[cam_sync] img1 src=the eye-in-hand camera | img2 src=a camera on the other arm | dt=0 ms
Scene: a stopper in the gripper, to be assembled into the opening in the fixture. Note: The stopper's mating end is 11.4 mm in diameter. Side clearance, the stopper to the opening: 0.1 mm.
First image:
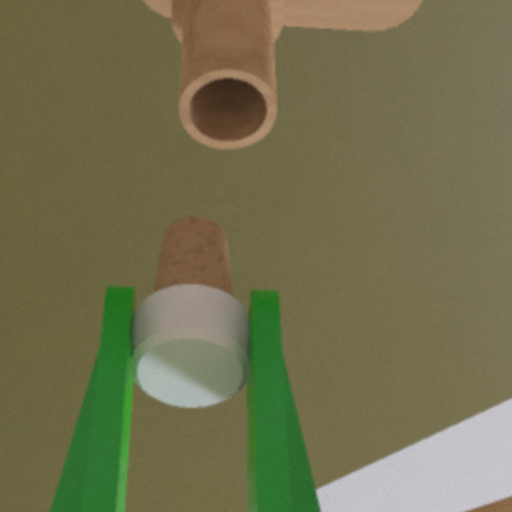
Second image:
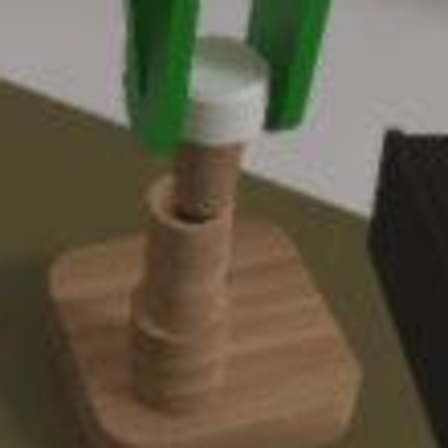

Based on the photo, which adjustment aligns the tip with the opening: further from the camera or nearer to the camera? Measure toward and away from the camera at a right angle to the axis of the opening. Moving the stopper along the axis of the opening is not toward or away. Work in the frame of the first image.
Nearer

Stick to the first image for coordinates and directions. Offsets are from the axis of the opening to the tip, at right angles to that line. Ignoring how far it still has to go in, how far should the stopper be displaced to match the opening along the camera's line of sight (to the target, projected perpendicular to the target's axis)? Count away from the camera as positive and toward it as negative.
-13 mm

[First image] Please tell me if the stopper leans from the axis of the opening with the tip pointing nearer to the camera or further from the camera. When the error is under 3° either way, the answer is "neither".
neither
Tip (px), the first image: (194, 239)
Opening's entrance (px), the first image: (227, 110)
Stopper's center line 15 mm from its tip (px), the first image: (192, 313)
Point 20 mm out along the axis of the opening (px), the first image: (228, 198)
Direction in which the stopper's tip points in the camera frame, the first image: [0.02, -0.70, 0.72]
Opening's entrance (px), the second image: (191, 200)
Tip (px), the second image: (202, 195)
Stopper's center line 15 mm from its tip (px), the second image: (210, 121)
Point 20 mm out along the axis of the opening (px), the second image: (200, 109)
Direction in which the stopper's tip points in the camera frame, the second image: [-0.08, 0.75, 0.66]
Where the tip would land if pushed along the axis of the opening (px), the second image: (195, 258)
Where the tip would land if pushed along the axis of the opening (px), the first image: (196, 179)
